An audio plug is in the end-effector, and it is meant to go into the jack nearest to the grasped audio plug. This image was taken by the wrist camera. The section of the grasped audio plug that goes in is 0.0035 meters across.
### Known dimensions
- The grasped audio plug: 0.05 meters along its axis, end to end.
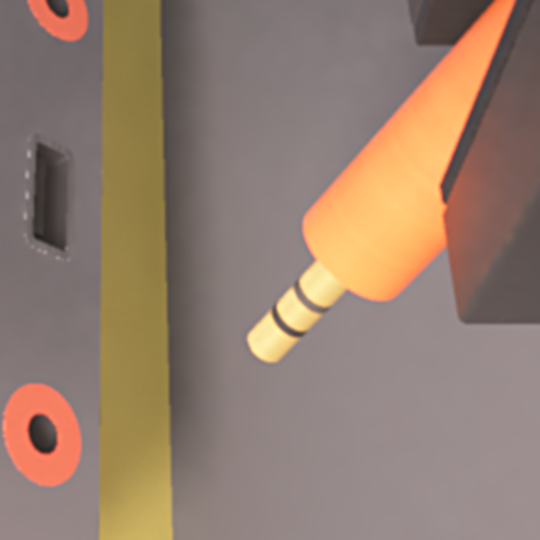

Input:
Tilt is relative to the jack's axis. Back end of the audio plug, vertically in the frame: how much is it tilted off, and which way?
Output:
20.1°, up

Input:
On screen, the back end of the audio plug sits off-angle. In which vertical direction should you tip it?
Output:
Down

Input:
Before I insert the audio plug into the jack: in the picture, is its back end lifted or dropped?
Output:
Lifted

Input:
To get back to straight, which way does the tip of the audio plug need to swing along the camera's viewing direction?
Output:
Toward the camera

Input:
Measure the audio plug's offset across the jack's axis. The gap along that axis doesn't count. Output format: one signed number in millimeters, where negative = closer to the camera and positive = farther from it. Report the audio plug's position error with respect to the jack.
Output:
2.7

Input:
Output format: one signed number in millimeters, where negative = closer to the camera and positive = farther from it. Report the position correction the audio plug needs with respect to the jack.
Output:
-2.7

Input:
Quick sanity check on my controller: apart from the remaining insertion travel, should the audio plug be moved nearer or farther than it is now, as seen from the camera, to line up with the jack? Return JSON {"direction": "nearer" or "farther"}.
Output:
{"direction": "nearer"}
